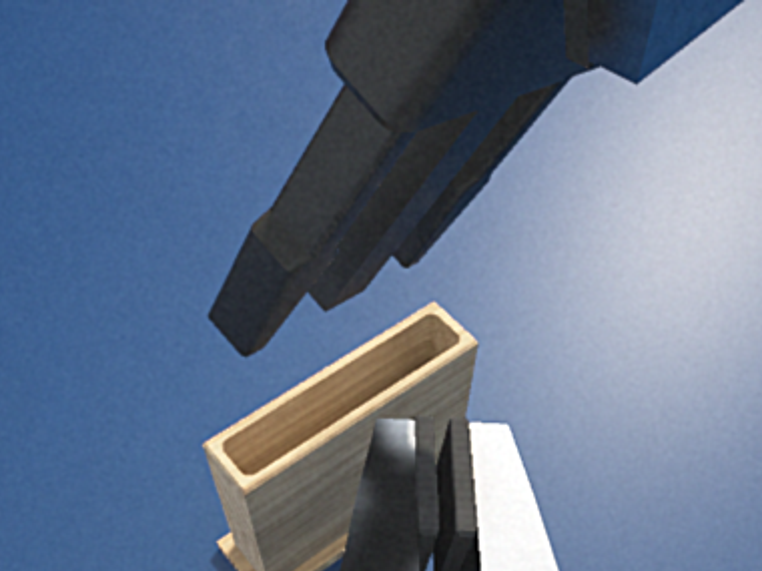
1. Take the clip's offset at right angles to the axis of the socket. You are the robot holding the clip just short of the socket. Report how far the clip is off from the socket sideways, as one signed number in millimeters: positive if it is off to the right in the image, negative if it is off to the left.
-2 mm

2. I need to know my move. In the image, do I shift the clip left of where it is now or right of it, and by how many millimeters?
Right of it, 2 mm

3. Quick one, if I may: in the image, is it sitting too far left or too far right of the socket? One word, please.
left

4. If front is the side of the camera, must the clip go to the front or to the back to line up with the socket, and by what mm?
To the back, 3 mm.

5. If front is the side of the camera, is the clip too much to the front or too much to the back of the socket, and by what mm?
Too much to the front, 3 mm.

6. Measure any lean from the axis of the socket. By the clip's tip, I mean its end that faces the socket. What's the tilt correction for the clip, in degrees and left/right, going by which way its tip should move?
30° right

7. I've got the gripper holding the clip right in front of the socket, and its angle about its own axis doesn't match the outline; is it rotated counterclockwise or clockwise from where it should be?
It's rotated 11° counterclockwise from where it should be.
